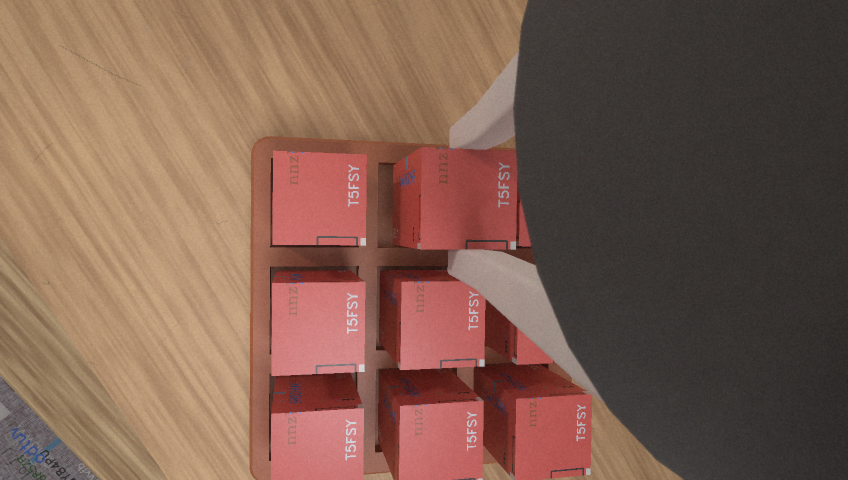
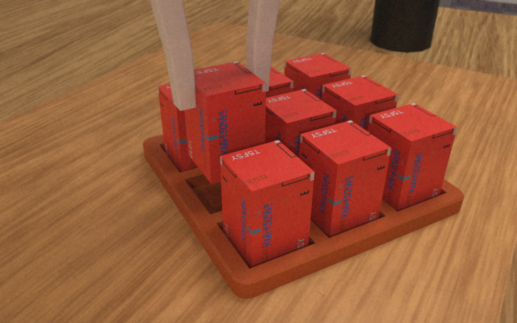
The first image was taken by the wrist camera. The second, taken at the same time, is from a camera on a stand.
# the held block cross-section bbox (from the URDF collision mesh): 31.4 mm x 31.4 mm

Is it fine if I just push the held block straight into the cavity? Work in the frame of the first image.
Yes. It's lined up and straight, so push it straight in.
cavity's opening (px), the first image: (419, 206)
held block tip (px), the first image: (431, 205)
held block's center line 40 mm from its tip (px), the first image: (461, 200)
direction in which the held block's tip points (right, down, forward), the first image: [-0.21, -0.02, 0.98]
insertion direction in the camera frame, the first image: [-0.22, -0.03, 0.98]
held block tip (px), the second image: (225, 161)
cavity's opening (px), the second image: (226, 187)
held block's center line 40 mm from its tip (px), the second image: (223, 94)
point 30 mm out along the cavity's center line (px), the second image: (225, 141)
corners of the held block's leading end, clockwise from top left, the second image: (188, 154), (238, 141), (264, 167), (211, 183)
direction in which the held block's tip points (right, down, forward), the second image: [-0.01, 0.84, 0.55]
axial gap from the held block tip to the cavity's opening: 0.0167 m
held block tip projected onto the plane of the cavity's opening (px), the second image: (226, 185)
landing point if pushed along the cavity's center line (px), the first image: (421, 207)
